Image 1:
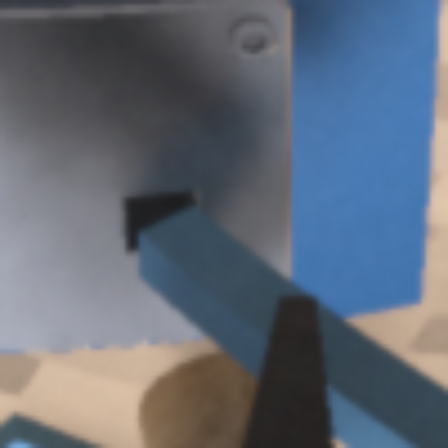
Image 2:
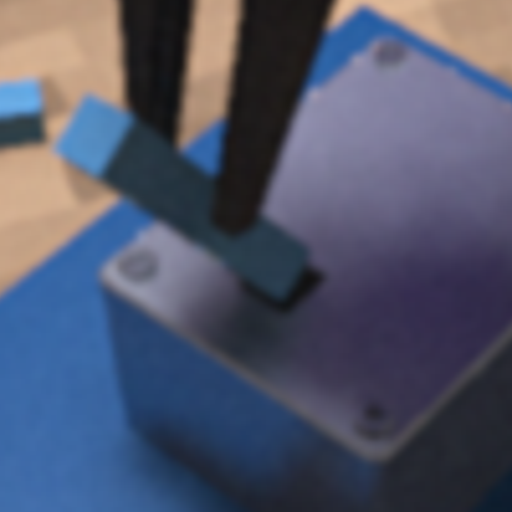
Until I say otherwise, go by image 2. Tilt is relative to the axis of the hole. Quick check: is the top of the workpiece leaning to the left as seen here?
Yes.
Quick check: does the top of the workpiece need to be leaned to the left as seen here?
No.
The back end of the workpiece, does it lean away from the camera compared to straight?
No
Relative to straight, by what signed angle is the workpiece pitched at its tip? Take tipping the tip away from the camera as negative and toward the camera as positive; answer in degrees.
-17.3°
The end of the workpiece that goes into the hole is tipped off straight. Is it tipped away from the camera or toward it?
away
